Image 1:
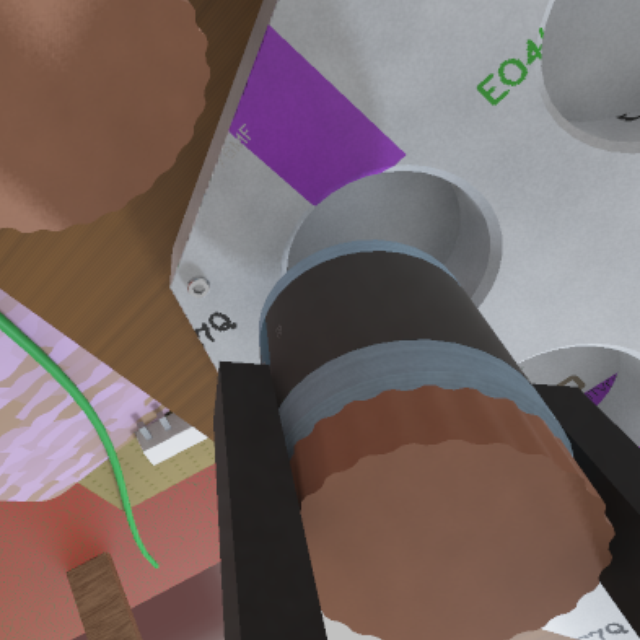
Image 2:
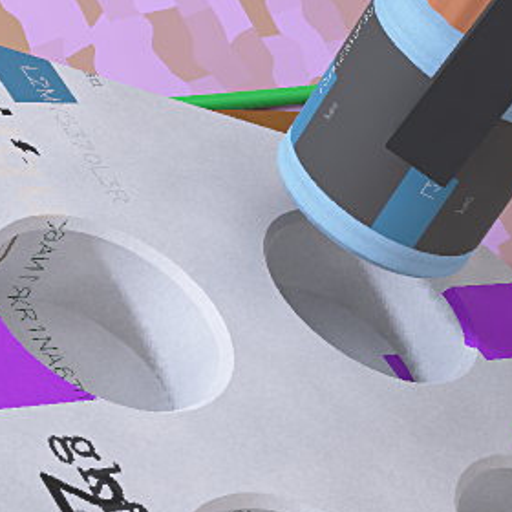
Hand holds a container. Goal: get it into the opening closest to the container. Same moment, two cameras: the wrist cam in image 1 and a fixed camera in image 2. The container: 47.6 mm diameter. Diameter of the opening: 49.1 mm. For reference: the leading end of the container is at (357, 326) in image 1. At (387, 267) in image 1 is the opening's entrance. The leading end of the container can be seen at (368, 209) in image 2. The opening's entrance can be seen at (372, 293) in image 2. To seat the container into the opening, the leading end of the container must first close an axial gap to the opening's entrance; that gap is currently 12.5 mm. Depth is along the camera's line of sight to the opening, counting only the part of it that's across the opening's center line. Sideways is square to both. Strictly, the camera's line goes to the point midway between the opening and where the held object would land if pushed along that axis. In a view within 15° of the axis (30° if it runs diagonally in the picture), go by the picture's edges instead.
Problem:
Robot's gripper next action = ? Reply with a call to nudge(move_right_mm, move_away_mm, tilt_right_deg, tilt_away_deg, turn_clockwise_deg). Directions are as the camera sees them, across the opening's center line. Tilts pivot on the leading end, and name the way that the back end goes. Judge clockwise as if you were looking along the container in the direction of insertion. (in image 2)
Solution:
nudge(10.9, -7.3, 0, -3, 0)
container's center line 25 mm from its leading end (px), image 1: (380, 388)
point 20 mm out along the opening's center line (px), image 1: (412, 307)
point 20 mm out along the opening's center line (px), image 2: (418, 226)
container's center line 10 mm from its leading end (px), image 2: (391, 174)
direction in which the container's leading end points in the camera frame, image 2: [-0.49, 0.76, 0.42]
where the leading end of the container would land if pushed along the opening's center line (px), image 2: (340, 250)
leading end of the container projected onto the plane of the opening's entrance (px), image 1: (346, 301)
